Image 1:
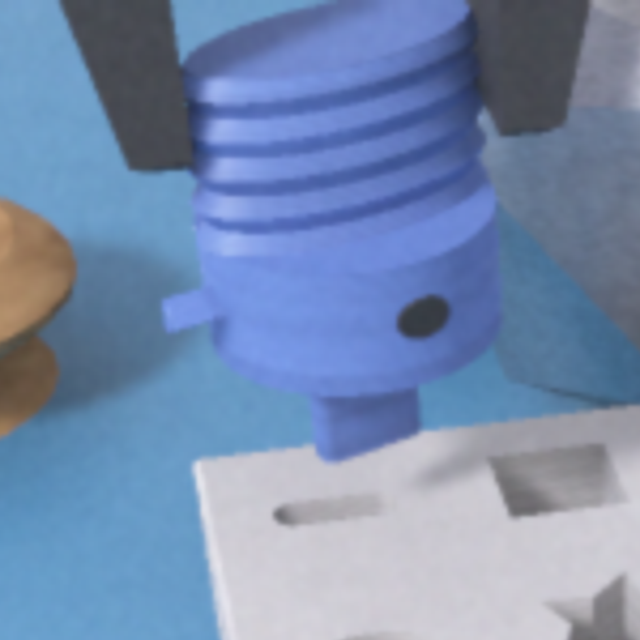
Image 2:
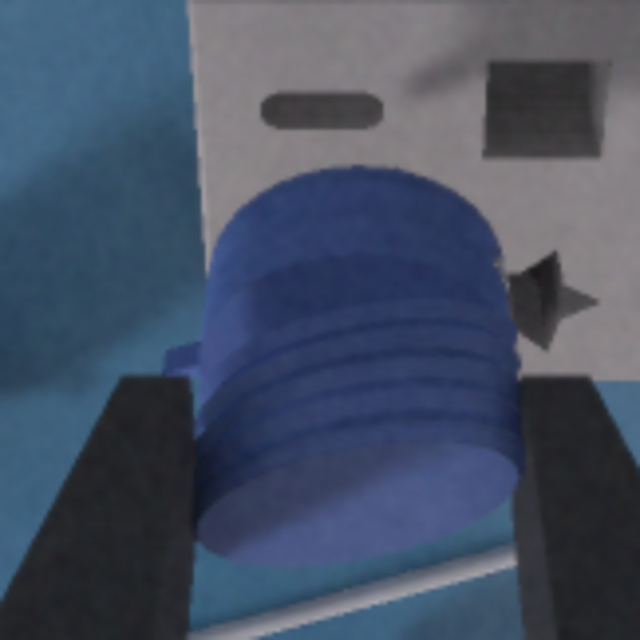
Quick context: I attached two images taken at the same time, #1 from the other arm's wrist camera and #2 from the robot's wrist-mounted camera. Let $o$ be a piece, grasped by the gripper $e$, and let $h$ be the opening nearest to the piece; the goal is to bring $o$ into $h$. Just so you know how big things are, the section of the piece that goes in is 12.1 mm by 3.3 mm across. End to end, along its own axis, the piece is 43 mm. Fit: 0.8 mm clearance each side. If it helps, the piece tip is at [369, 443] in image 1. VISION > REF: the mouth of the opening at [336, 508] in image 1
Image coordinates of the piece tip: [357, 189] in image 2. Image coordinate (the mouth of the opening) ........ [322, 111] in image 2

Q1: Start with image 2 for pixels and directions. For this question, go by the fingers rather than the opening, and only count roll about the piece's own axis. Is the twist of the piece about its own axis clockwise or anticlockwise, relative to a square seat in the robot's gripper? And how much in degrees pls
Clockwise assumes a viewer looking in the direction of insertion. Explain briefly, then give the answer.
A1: Across its tip, its midline runs from [307, 203] to [407, 175]
Square in the fingers, that would run from [303, 189] to [410, 189]
So it's rolled about 20° anticlockwise
=> 20° anticlockwise
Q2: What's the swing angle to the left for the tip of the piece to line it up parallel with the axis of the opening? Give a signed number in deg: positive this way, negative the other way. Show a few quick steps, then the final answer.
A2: Tip at [357, 189]
30 mm back along its center line: [355, 396]
If it were straight, that would be at [357, 390]
The difference has a component of 1.5 px to the left
At about 10.89 px/mm, that's 1.5 / 10.89 = 0.1 mm
Its back end leans asin(0.1 / 30) = 0° that way
=> 0
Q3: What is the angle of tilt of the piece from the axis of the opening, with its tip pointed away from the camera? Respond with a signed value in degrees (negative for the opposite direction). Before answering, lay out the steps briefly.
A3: If it were straight, the piece would be seen about 38° from end-on
It's seen about 40° from end-on
Its back end leans 40 - 38 = 2° further from the camera, so its tip points nearer to the camera
=> -2
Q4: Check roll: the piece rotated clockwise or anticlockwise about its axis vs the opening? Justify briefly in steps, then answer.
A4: Across its tip, its midline runs from [307, 203] to [407, 175]
Matched to the opening, that would run from [303, 189] to [410, 189]
So it's rolled about 20° anticlockwise
=> Anticlockwise
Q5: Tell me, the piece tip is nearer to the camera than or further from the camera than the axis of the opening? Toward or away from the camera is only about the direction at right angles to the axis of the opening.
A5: Further
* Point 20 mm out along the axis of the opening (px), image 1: [317, 338]
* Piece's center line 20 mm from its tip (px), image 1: [351, 265]
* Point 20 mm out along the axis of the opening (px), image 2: [318, 225]
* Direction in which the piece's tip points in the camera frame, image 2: [0.01, -0.59, 0.81]
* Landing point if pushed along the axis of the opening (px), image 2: [357, 137]
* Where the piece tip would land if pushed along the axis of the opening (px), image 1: [376, 521]
